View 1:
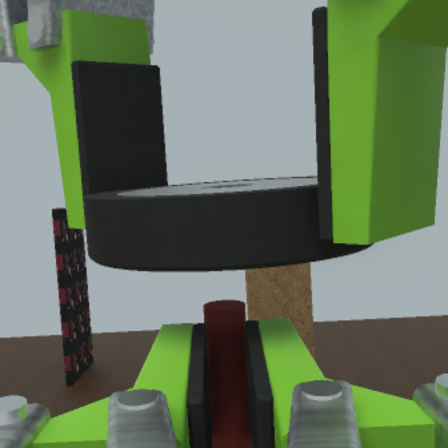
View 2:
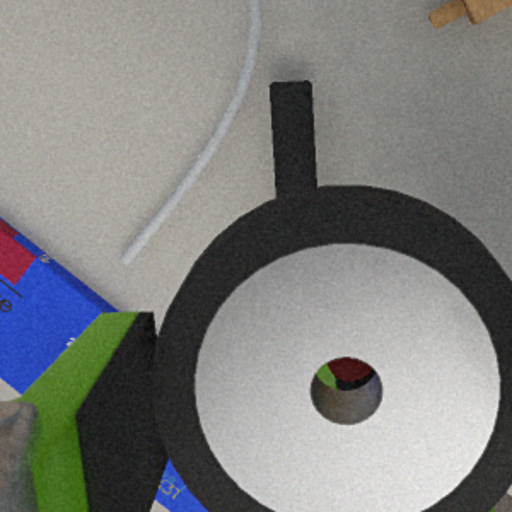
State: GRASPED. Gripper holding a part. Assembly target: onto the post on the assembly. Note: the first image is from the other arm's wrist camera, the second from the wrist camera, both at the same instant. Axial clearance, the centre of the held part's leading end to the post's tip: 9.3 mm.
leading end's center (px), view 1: [231, 247]
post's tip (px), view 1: [224, 304]
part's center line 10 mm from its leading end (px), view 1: [228, 189]
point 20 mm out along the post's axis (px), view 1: [217, 187]
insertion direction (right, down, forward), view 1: [0.06, 0.99, 0.16]
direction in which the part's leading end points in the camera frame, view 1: [0.07, 0.99, 0.14]
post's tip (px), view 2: [350, 358]
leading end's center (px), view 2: [345, 359]
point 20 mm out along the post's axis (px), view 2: [355, 419]
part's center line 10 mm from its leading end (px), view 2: [346, 389]
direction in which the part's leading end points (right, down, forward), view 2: [0.03, -0.20, 0.98]
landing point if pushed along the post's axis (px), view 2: [343, 335]
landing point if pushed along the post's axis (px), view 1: [234, 299]
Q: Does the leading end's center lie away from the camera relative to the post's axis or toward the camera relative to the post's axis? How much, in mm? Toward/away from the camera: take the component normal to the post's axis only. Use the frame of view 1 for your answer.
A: away, 3.3 mm
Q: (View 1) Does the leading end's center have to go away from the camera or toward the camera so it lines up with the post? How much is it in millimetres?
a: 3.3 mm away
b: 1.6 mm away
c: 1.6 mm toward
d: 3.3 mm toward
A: d
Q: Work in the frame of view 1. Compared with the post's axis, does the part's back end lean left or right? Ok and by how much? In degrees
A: left, 0.4°
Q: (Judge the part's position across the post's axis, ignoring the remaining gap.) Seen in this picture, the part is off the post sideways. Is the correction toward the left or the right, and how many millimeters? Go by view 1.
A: Toward the left, 1.9 mm
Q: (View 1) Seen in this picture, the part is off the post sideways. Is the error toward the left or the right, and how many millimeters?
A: Toward the right, 1.9 mm
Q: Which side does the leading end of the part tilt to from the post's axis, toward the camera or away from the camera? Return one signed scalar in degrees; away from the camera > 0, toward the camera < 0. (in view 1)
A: -0.8
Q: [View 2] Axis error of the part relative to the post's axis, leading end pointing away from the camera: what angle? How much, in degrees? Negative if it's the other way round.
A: 0.4
